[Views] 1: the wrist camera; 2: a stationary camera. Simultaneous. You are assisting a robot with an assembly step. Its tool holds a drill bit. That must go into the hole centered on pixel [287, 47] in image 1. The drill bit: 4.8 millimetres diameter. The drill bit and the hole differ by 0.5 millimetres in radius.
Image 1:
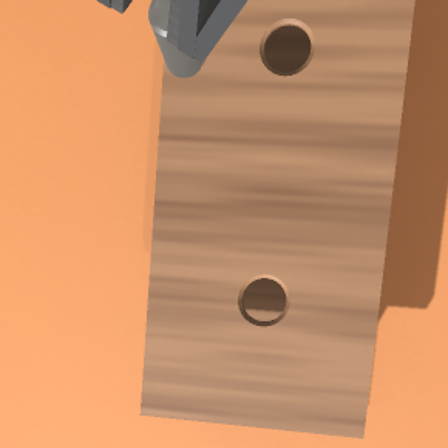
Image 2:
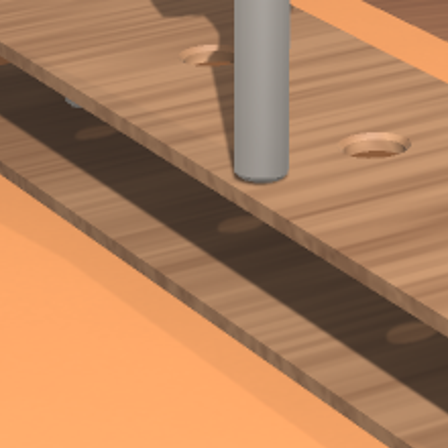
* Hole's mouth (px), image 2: (374, 145)
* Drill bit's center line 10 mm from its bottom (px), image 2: (261, 65)
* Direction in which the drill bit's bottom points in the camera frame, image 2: [-0.06, 0.90, 0.43]
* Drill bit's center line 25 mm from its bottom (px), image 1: (171, 12)
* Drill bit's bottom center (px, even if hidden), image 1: (184, 59)

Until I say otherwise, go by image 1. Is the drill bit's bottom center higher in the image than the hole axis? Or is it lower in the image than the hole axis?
Lower

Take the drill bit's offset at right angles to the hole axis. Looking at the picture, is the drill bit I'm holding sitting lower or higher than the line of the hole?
lower
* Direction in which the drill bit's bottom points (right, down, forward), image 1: [0.13, -0.17, 0.98]
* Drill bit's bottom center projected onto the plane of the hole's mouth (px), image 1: (185, 59)

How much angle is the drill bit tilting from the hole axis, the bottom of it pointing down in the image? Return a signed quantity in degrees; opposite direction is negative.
2

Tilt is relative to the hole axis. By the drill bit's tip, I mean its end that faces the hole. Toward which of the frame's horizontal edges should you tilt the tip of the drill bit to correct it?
Toward the top edge
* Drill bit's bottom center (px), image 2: (261, 176)
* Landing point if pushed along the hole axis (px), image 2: (261, 179)

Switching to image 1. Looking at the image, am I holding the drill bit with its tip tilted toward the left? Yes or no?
Yes

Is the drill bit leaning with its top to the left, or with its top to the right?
Top to the right

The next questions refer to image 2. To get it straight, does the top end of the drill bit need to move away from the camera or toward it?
Toward

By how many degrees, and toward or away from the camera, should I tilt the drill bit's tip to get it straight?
4 degrees, away from the camera.
